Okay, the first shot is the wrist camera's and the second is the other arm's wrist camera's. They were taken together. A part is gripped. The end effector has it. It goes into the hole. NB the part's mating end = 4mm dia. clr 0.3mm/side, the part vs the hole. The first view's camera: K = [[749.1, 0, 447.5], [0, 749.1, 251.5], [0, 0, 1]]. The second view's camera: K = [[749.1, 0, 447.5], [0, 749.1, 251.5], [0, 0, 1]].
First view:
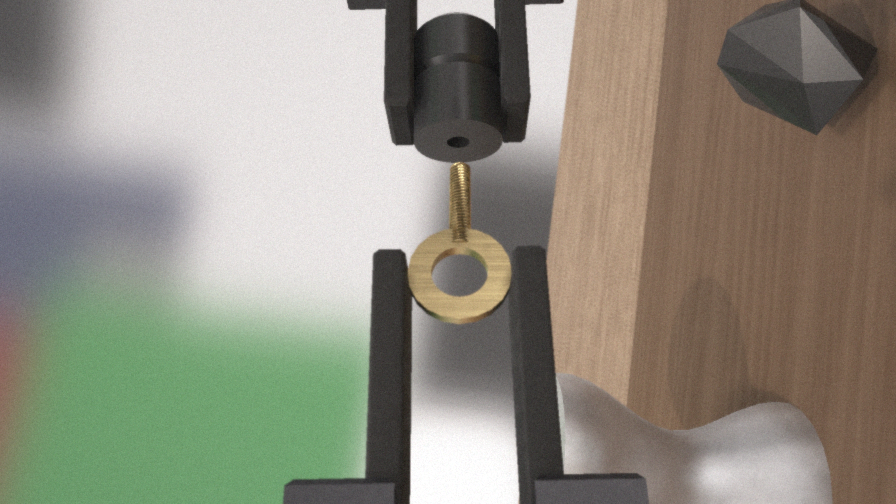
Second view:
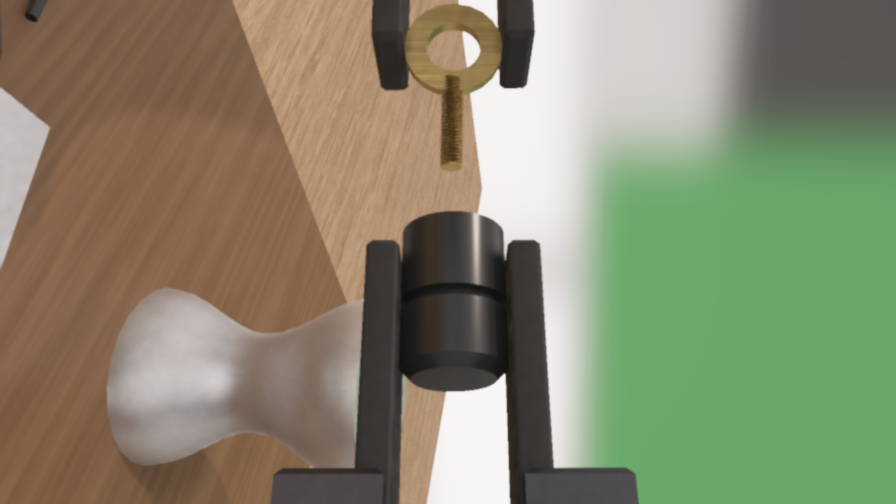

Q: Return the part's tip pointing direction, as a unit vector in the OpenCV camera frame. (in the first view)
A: [0.01, -0.86, 0.52]
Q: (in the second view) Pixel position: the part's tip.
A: [451, 167]
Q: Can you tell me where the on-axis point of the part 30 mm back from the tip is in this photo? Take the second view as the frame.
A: [454, 16]
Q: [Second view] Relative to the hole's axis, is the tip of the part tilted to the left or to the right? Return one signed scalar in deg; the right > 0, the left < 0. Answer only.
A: -1.2
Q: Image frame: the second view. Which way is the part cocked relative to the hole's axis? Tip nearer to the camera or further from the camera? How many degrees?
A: further, 10.5°
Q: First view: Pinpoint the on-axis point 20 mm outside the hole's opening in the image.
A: [460, 234]
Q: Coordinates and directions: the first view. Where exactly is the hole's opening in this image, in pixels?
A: [458, 142]
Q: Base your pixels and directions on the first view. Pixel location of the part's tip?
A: [460, 168]
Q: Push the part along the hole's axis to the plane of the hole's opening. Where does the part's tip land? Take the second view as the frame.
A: [451, 215]
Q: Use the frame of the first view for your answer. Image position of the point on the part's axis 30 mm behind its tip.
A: [459, 311]
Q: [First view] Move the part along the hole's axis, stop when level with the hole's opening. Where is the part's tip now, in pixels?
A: [459, 123]
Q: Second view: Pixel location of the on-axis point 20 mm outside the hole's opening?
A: [452, 141]
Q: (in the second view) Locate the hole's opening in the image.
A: [453, 235]
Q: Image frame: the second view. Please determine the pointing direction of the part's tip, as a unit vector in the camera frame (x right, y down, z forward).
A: [-0.02, 0.96, -0.27]
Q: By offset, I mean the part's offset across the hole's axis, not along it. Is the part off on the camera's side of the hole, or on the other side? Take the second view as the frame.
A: the camera's side
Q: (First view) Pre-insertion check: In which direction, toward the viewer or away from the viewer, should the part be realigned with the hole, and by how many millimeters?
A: Away from the viewer, 7.3 mm
